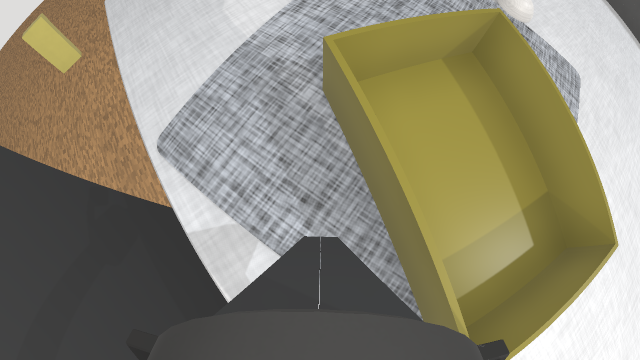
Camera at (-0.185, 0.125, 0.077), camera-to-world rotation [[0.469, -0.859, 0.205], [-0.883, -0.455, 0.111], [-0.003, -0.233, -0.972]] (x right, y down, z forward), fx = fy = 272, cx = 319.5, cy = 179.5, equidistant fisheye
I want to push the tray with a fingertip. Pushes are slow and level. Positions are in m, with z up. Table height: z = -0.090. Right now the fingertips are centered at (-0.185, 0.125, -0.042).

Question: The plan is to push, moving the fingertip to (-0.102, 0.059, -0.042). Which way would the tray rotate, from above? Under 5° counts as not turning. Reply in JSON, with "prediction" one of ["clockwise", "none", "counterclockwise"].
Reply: {"prediction": "none"}
